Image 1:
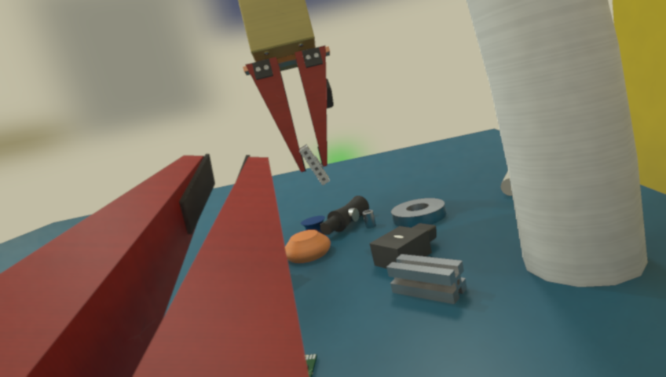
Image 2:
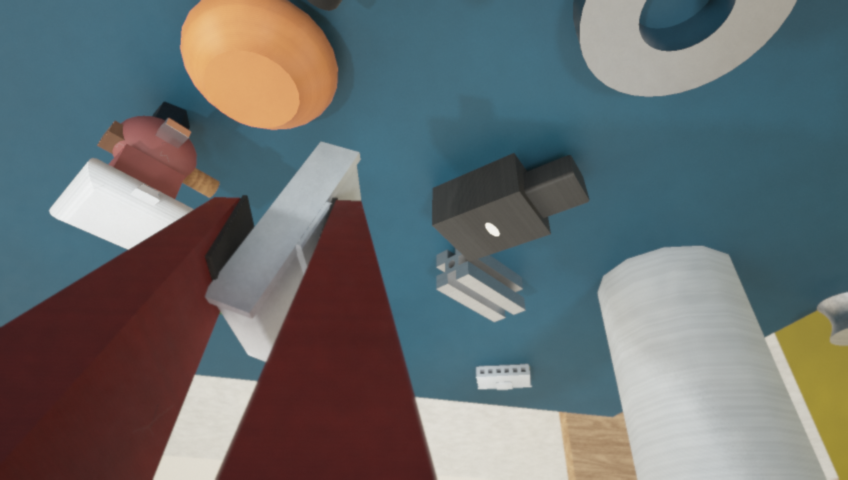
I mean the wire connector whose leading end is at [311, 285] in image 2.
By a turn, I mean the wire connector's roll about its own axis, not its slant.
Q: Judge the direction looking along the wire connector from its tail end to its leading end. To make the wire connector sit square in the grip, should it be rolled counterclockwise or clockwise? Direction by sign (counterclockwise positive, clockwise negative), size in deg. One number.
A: 20
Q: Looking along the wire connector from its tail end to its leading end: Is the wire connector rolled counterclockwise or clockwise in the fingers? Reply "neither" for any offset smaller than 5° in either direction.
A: Clockwise
